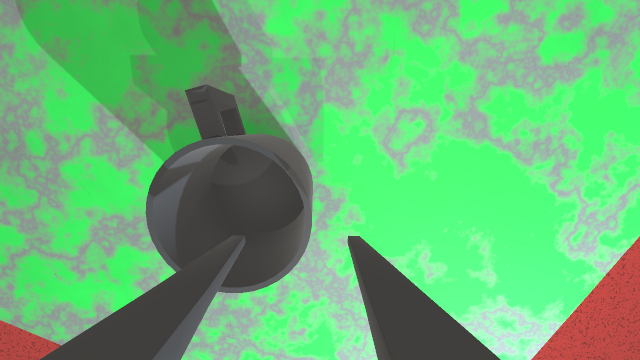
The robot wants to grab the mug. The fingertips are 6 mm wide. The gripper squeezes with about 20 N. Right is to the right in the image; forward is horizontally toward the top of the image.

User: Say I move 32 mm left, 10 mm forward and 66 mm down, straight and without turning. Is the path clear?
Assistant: No.
